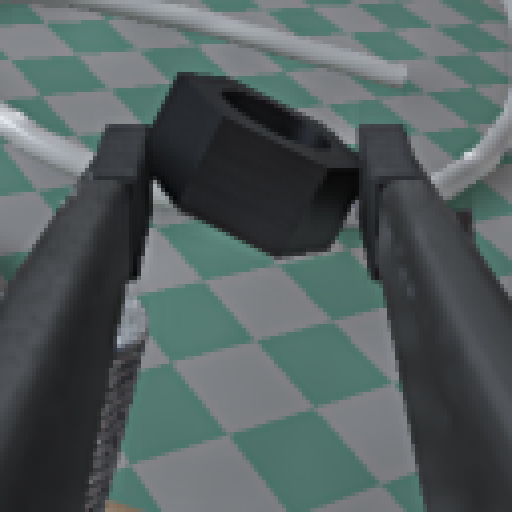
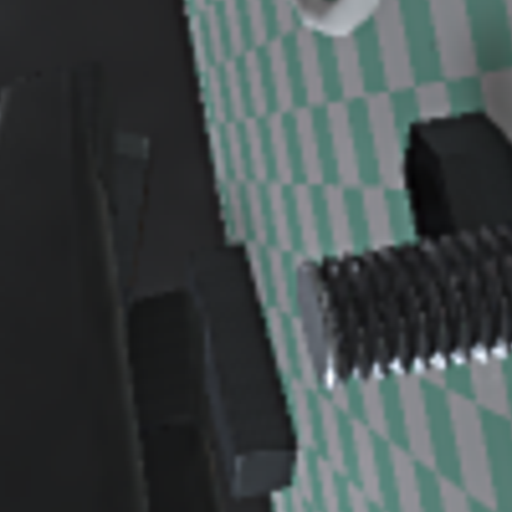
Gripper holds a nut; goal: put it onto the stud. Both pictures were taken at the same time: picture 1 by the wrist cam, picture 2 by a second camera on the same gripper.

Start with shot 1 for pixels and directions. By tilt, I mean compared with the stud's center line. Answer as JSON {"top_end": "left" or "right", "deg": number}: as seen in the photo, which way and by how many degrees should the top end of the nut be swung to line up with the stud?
{"top_end": "left", "deg": 13}

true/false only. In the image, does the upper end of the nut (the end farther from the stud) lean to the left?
false

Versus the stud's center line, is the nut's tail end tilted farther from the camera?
Yes

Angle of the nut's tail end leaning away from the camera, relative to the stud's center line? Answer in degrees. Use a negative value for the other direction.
14

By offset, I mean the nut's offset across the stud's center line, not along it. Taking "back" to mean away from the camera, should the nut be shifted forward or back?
forward

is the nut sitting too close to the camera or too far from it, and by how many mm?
too far from the camera, 1.2 mm

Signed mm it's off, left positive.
-10.9 mm

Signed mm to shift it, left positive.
10.9 mm

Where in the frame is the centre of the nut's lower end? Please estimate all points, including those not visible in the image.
(231, 206)

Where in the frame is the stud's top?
(96, 313)

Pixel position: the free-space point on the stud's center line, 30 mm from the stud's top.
(153, 64)

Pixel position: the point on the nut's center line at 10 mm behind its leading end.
(275, 120)

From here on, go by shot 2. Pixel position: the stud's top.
(312, 324)

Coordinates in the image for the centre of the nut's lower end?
(132, 254)

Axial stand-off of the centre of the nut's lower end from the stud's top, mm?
15.8 mm

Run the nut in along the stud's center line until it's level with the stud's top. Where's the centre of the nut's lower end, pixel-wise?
(306, 224)

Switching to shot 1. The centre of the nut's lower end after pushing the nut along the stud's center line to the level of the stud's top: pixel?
(198, 330)

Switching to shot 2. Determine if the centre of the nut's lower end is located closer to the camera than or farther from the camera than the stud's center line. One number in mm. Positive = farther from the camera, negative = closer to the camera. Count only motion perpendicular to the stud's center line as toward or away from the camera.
-6.7

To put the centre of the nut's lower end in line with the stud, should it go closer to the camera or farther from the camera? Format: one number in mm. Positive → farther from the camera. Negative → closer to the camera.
6.7

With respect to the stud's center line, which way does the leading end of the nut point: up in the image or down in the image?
Down

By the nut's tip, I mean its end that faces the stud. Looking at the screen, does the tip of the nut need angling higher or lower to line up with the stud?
Higher
